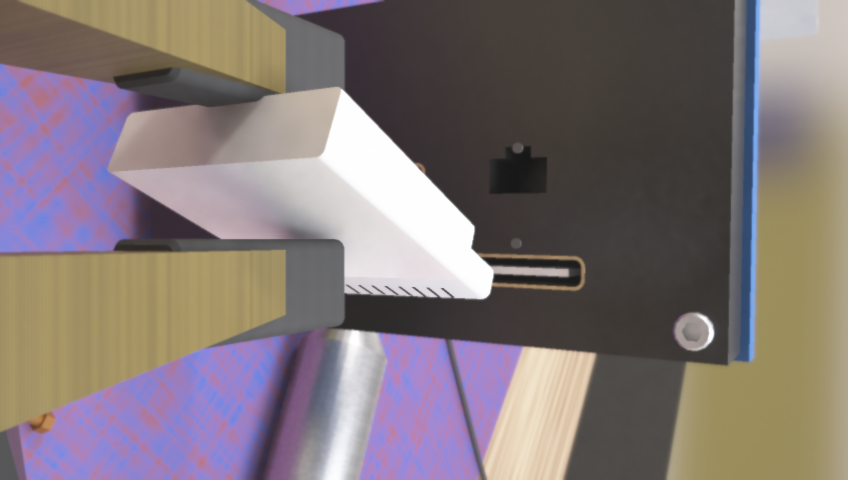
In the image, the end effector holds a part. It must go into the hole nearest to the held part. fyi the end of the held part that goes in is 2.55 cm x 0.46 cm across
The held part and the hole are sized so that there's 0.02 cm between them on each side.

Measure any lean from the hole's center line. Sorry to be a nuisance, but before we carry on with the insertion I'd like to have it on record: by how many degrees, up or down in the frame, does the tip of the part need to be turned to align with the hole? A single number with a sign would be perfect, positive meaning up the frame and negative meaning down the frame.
+24°
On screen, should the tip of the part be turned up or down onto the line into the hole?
up
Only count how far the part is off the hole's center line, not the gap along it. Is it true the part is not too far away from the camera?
Yes
